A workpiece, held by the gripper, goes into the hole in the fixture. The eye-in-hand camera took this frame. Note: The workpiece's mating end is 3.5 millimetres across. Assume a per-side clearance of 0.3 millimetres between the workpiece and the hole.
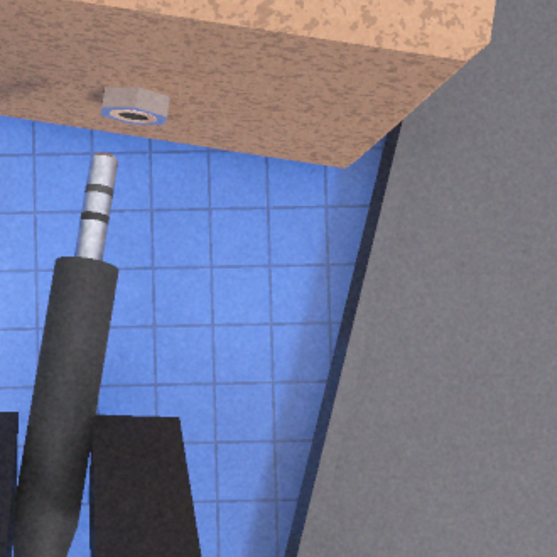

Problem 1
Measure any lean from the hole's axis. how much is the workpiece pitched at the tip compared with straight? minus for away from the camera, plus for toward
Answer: -7°
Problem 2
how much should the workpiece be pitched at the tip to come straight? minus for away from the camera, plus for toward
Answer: +7°
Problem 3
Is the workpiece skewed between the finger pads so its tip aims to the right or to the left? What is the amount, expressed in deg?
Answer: Right, 8 degrees
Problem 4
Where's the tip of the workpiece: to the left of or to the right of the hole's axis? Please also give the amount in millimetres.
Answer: Left, 3 mm
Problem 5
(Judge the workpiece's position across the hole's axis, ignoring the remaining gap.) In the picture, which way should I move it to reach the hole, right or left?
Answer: right
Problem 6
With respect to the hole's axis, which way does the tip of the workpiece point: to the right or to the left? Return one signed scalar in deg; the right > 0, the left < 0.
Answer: 0
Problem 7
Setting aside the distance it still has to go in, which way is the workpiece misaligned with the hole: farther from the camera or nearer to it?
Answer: Nearer
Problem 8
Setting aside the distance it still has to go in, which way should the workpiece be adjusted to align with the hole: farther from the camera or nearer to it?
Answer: Farther
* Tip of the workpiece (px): (105, 155)
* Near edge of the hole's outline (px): (134, 112)
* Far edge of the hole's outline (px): (132, 119)
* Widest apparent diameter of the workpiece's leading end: 20 px
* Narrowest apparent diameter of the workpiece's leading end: 6 px
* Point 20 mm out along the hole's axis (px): (110, 261)
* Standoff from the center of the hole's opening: 9 mm
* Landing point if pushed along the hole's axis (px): (116, 81)
